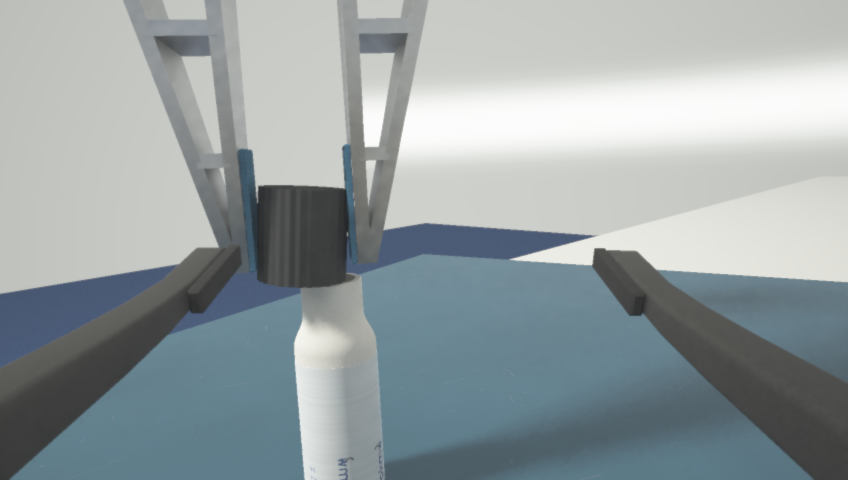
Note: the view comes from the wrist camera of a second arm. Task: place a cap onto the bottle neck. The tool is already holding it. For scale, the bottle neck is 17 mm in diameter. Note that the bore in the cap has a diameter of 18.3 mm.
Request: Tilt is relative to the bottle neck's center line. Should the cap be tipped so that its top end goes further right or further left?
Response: left
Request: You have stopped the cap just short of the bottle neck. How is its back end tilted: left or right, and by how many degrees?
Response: Right, 5.5°
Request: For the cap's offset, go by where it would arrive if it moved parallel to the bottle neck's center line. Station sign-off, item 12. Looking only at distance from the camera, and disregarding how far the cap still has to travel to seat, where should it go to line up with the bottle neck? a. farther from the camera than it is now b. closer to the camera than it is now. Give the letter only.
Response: a
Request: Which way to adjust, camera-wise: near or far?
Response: Far.
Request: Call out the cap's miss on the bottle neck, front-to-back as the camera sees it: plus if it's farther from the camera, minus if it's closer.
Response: -2.3 mm
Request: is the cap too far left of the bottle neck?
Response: yes
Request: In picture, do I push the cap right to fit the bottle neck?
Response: Yes
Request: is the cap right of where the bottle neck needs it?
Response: no
